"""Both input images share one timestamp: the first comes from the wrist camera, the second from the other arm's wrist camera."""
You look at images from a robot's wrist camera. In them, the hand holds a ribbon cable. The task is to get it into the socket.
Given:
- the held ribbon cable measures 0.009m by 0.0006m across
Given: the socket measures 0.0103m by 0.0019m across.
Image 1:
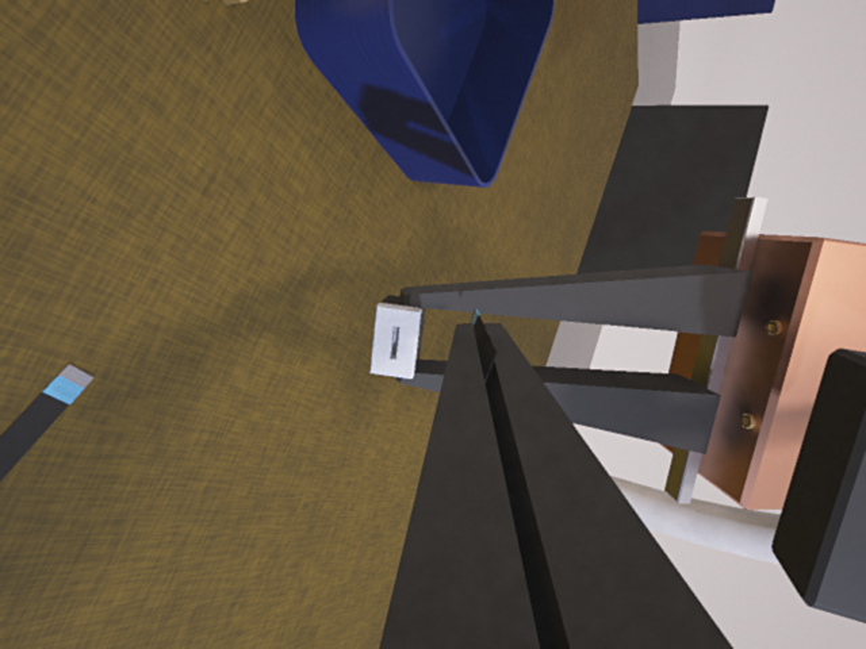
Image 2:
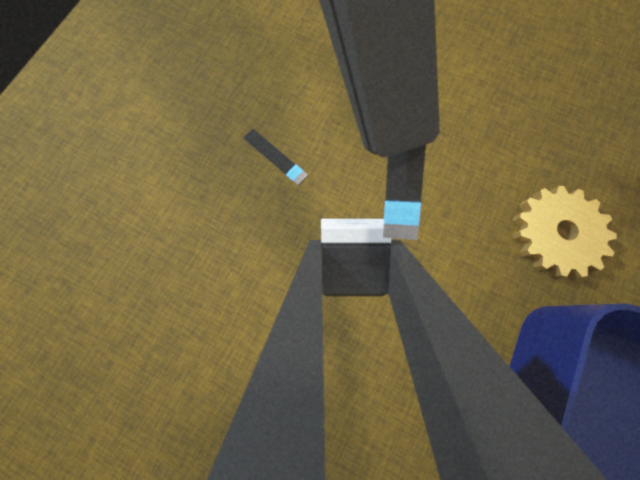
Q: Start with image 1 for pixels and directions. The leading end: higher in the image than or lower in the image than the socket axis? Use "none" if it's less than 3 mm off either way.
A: Higher
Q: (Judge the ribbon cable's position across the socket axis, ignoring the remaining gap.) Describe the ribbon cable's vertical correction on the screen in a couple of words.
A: Move it down
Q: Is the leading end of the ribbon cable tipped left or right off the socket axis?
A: Left
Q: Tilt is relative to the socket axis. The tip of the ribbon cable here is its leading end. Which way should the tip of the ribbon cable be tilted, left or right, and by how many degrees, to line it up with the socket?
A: Right, 4 degrees
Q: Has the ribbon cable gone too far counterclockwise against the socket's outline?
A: No
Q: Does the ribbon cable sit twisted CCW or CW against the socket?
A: It sits twisted 13° CW.
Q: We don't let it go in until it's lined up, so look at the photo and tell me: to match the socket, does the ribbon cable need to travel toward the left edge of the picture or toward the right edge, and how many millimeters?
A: Toward the left edge, 23 mm
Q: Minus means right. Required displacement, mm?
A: 23 mm
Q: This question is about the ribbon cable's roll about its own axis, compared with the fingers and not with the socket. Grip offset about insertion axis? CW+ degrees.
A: +21°
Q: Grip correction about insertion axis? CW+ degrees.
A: -21°
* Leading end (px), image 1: [470, 321]
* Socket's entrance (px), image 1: [394, 342]
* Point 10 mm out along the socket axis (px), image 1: [389, 351]
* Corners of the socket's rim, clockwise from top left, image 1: [393, 326], [399, 327], [395, 359], [389, 358]
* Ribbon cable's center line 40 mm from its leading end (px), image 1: [485, 360]
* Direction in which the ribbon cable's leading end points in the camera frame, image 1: [0.00, -0.20, 0.98]
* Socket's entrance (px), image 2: [354, 222]
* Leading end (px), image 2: [400, 238]
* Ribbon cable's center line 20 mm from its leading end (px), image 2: [405, 162]
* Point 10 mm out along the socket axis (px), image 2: [355, 192]
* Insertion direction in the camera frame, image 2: [0.00, 0.97, 0.23]
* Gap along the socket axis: 0 mm
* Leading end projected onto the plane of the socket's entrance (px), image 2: [399, 239]
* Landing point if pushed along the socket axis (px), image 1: [470, 321]
